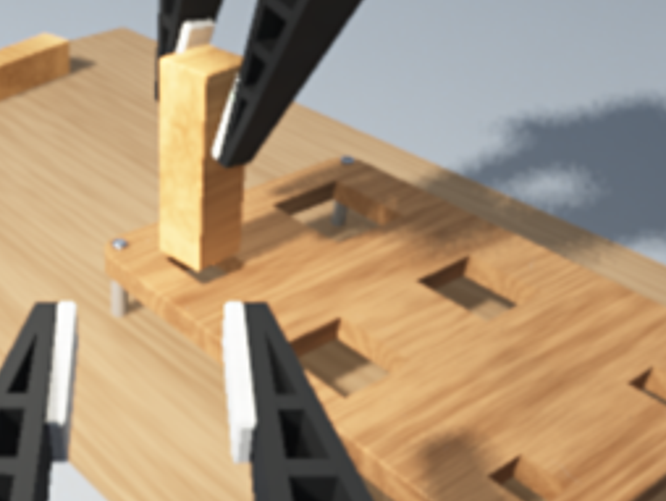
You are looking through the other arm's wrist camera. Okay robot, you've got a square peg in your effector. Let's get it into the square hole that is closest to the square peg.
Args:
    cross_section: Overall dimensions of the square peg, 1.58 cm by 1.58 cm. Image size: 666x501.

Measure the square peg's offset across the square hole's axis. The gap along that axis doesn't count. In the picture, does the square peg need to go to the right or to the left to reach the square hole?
It needs to go to the right.
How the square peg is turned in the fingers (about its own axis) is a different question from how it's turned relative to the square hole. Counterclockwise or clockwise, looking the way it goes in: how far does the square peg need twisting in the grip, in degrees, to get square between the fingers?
clockwise, 8 degrees
